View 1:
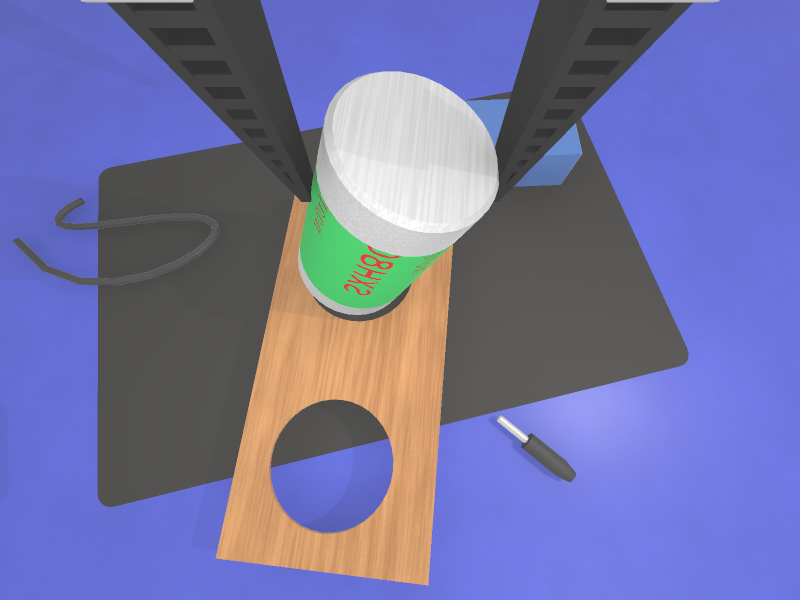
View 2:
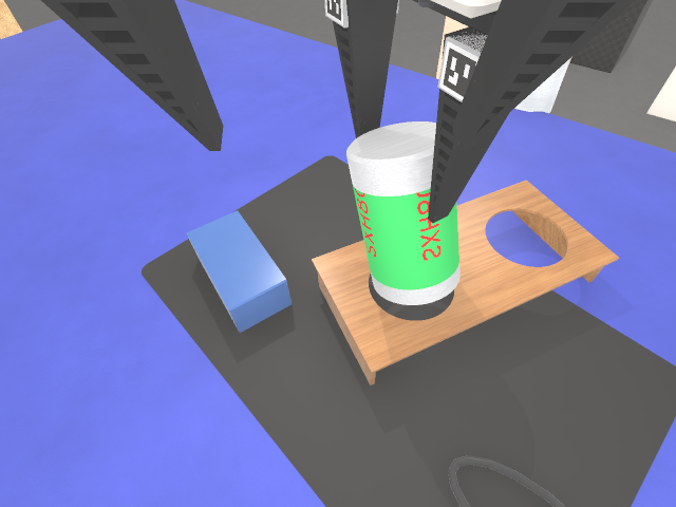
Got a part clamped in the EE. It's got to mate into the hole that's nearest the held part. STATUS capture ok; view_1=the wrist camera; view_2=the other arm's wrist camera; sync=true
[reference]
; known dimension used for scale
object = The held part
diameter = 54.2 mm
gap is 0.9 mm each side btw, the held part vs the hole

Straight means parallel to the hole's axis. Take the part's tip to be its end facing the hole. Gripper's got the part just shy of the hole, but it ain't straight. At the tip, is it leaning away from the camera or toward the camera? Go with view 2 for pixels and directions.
Toward
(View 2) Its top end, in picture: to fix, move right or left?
right
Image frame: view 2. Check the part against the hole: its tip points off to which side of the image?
Right
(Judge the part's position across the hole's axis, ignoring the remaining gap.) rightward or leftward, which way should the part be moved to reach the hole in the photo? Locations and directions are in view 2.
leftward
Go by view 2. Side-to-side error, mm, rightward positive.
2.1 mm
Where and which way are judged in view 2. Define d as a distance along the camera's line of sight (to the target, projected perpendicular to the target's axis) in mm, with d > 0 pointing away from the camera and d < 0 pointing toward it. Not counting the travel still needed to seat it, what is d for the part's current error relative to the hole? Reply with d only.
-1.6
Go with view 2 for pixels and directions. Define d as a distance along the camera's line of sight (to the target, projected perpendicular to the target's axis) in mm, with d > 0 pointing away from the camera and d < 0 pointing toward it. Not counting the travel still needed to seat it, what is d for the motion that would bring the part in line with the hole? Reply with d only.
1.6
